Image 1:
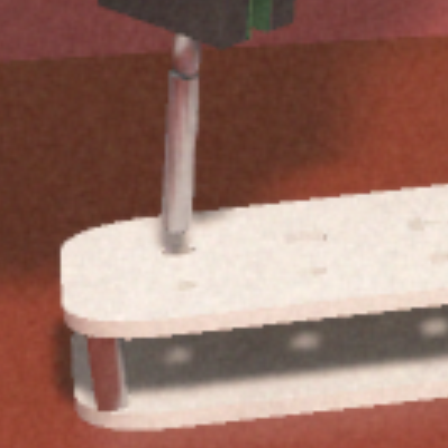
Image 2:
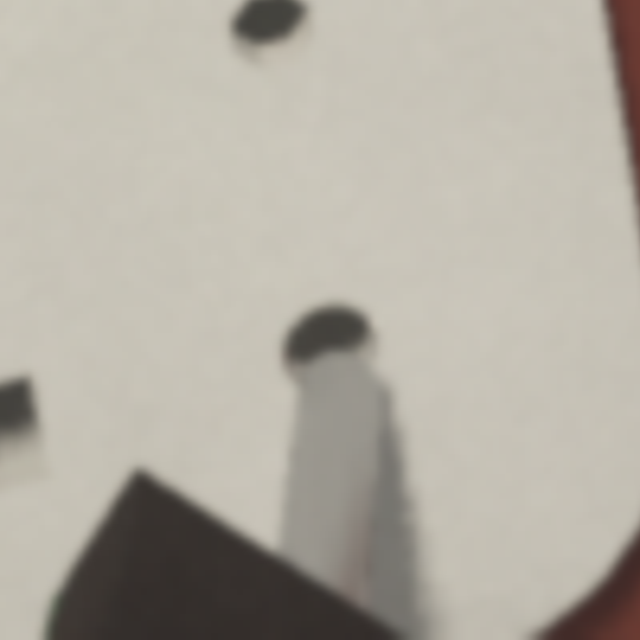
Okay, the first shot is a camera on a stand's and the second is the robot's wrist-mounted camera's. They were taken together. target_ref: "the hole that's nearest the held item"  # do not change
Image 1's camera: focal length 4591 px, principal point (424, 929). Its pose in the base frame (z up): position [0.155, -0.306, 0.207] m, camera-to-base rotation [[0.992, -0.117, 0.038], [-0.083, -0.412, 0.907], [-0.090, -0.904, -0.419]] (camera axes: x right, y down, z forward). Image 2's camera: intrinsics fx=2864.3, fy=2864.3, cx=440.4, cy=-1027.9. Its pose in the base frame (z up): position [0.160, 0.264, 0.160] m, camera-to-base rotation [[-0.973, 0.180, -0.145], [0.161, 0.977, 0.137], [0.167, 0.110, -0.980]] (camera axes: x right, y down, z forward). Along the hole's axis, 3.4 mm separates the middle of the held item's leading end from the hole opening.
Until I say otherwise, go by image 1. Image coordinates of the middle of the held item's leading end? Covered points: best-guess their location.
(175, 228)
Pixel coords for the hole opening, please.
(178, 250)
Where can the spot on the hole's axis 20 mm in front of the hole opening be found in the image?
(163, 119)
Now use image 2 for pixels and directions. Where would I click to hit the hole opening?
(330, 351)
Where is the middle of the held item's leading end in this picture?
(339, 390)
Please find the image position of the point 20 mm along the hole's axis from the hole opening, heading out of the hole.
(386, 599)
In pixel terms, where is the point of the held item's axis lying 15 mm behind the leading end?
(324, 548)
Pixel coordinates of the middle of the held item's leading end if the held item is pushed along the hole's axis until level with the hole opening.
(331, 352)
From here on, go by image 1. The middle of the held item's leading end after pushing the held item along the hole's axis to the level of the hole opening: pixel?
(178, 250)
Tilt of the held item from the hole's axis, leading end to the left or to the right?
left
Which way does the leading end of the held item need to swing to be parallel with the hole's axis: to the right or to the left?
right
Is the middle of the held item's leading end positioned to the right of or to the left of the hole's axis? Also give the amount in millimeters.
0.0 mm
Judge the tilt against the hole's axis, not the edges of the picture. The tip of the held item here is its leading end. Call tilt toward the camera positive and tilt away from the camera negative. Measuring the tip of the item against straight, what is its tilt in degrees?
-7.8°
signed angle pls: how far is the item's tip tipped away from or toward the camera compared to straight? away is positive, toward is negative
+7.8°
